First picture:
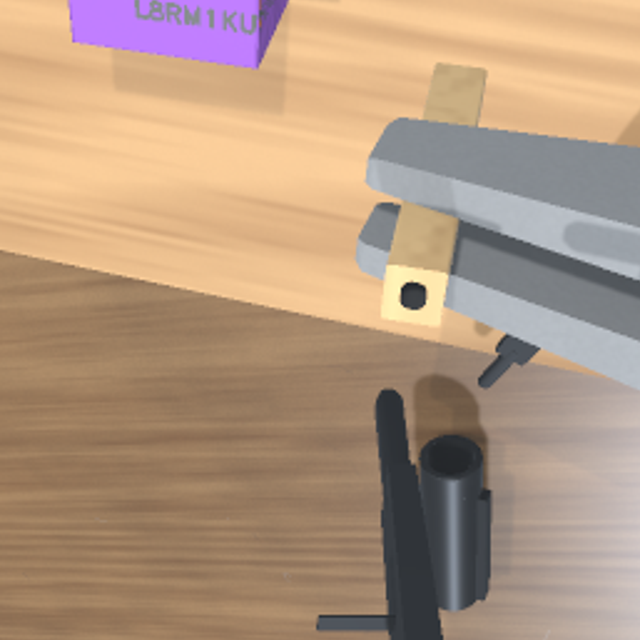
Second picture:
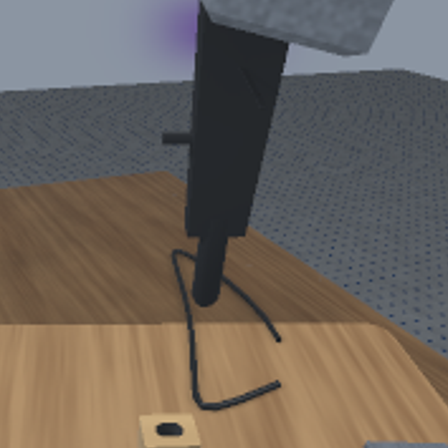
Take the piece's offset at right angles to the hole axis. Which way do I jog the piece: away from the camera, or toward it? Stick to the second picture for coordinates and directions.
toward

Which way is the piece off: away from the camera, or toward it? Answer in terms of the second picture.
away

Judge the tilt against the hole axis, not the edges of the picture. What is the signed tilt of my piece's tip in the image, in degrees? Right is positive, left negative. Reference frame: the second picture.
-2.7°

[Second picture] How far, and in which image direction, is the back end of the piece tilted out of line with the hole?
2.7° to the right

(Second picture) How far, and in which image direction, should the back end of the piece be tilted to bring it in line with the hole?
2.7° to the left

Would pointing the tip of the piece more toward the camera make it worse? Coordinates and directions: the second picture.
No

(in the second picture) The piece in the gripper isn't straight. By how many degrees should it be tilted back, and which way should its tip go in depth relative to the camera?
13.0°, tip toward the camera

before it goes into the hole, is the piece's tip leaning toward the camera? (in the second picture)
no

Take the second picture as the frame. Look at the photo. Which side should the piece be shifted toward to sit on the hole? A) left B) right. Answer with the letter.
A

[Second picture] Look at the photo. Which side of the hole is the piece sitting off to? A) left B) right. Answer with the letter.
B

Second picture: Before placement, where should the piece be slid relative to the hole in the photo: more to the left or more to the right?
It should be slid more to the left.
